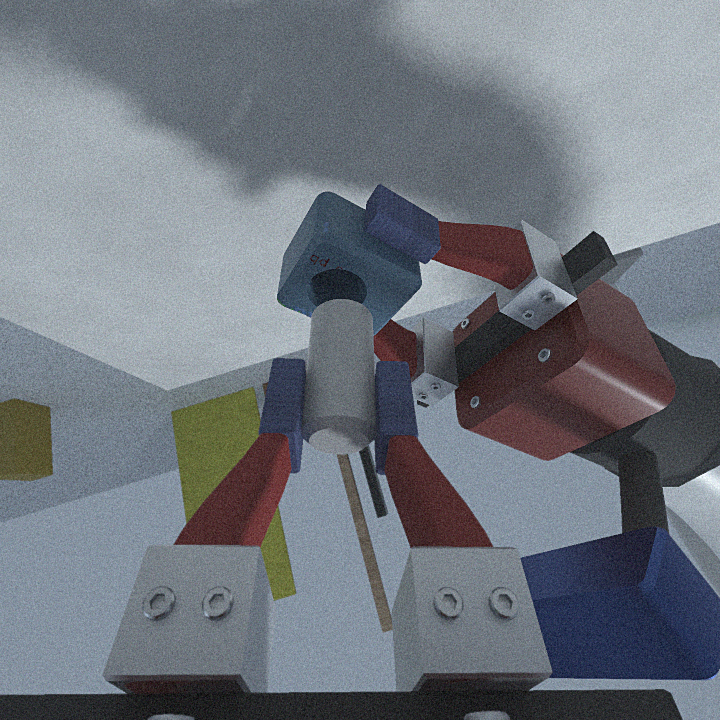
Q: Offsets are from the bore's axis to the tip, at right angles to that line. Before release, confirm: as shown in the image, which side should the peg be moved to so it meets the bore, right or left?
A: Left
